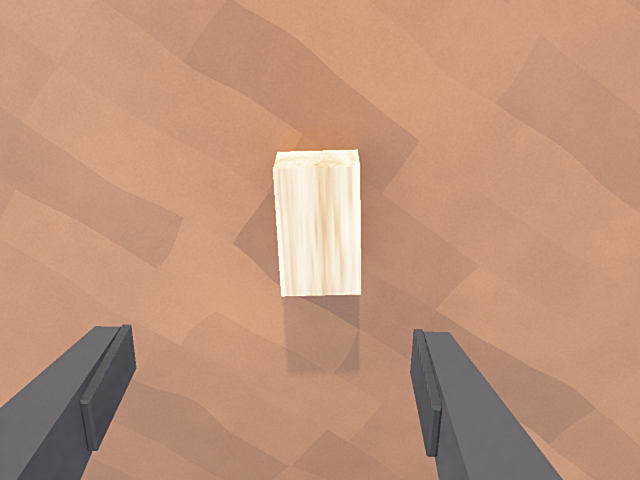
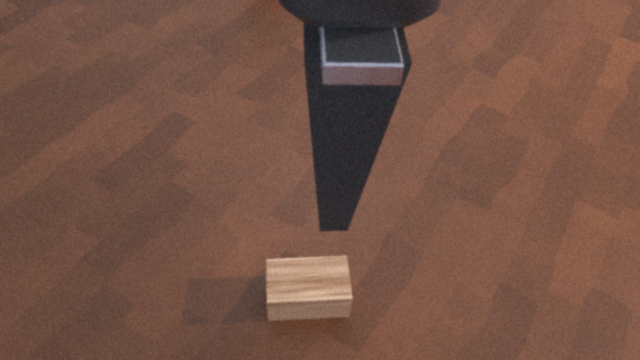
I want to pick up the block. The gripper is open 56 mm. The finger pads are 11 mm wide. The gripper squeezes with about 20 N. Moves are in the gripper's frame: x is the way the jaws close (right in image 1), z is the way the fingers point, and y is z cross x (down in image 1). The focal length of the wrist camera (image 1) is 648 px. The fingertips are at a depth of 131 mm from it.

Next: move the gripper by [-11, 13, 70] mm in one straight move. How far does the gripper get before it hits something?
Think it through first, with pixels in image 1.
Path of the gripper's tip: [272, 348] to [256, 257]
Height above the table: 96 mm to 26 mm
Nothing is in the way.
Answer: All the way

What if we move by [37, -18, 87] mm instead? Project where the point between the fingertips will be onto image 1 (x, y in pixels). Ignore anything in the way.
[410, 148]

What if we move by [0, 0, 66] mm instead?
[290, 225]

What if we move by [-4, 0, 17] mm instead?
[263, 306]

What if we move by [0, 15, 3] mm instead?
[275, 398]

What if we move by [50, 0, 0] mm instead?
[520, 352]

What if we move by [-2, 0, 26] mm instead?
[273, 288]

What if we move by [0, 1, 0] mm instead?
[272, 353]
